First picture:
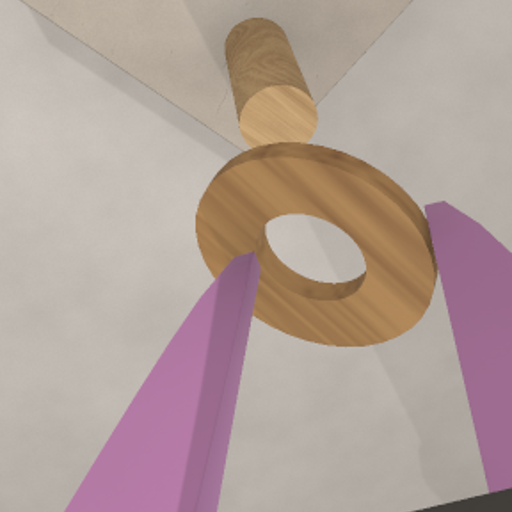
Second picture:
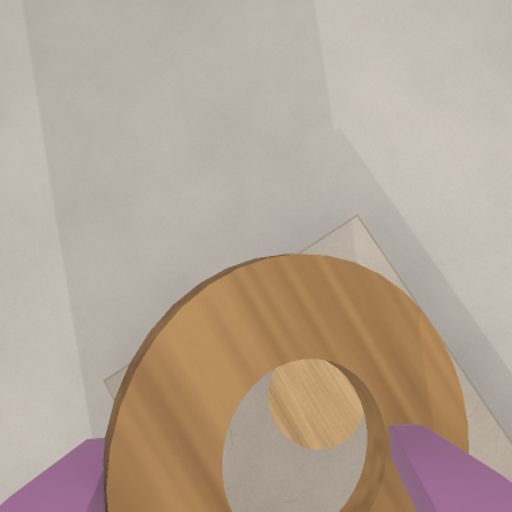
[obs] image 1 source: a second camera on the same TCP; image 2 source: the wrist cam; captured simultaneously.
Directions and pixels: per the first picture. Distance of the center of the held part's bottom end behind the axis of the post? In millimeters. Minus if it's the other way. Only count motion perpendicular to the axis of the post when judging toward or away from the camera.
5.8

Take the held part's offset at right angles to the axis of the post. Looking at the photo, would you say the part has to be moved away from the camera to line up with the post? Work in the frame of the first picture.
No

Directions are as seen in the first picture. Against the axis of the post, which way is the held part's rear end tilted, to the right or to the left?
Left

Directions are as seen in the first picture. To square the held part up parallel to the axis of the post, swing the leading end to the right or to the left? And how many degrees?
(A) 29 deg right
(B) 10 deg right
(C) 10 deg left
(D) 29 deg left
D
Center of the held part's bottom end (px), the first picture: (318, 241)
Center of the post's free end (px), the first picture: (279, 121)
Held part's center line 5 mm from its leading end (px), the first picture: (311, 255)
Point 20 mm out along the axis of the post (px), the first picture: (288, 152)
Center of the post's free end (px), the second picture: (315, 397)
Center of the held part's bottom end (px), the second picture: (292, 442)
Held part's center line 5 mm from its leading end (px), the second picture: (306, 452)
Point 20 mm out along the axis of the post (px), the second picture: (310, 419)
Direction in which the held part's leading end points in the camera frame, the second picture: [-0.35, 0.18, 0.92]
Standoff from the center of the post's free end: 55.7 mm
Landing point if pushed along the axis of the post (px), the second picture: (313, 373)
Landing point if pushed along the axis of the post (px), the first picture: (285, 136)

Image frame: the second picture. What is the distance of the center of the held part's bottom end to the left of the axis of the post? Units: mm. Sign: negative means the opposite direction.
0.4
